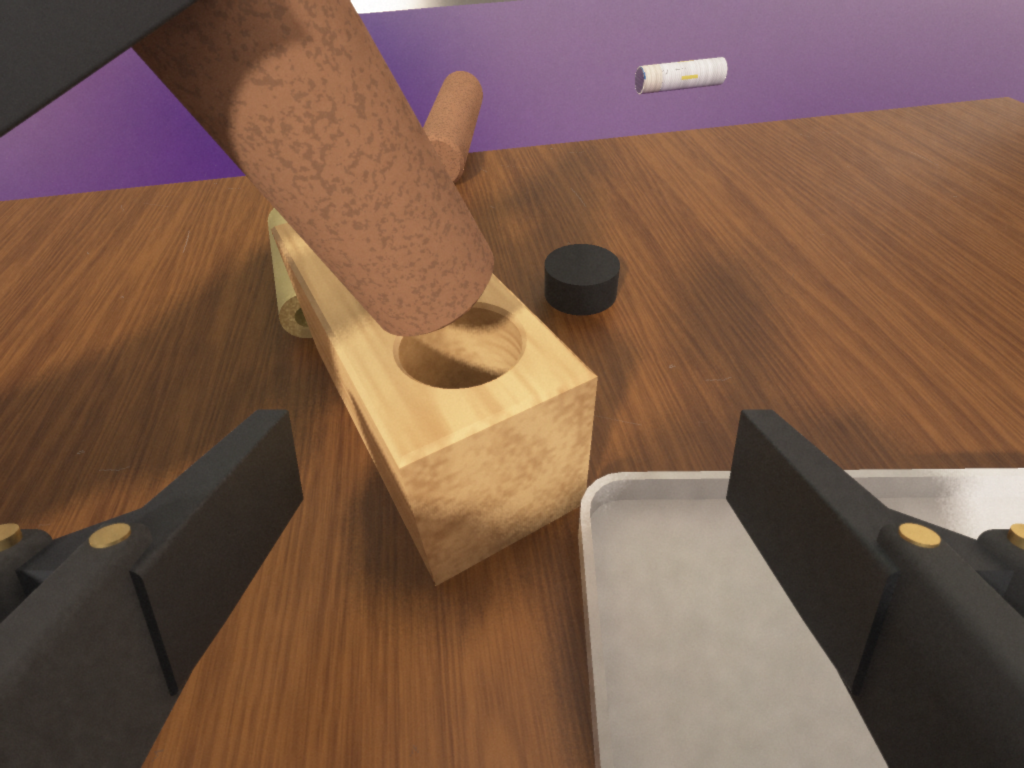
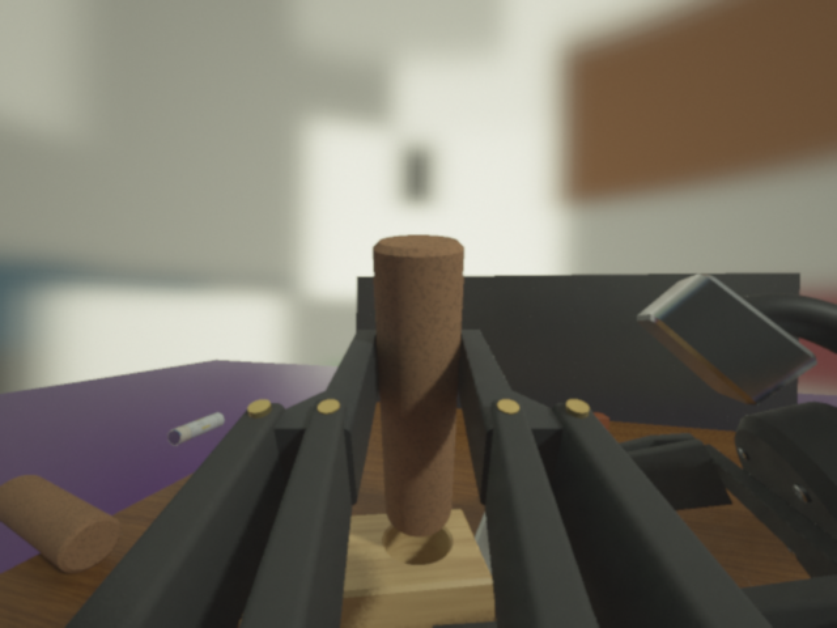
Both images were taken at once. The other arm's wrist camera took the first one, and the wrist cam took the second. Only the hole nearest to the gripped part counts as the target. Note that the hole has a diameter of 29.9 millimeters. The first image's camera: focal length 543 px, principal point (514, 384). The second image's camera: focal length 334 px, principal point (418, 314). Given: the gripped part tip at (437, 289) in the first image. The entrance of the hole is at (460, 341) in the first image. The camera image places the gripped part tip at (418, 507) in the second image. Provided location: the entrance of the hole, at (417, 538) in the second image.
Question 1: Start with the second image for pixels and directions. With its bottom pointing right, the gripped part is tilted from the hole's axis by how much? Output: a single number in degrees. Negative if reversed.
1
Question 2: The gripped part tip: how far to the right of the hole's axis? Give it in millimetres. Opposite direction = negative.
0.2
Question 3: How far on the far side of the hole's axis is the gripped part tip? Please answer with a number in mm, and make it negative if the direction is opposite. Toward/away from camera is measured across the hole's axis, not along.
-3.5
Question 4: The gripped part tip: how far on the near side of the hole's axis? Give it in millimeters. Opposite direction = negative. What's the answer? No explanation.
3.5
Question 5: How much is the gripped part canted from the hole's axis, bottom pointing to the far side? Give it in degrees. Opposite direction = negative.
22
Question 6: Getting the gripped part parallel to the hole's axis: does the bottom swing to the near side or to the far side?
near side
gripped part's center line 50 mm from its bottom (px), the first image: (273, 60)
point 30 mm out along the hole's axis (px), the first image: (444, 227)
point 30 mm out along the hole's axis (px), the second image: (418, 472)
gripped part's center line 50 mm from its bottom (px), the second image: (418, 415)
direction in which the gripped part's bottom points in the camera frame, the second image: [0.00, 0.93, 0.38]
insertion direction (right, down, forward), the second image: [-0.02, 1.00, 0.00]
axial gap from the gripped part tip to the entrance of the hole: 16.0 mm
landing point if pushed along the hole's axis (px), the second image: (417, 543)
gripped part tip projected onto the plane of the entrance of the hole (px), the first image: (446, 345)
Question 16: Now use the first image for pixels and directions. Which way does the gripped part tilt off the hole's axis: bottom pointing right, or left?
right
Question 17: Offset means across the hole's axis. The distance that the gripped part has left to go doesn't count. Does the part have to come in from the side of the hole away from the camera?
No
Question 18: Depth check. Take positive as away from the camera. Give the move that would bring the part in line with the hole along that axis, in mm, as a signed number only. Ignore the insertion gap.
+0.9
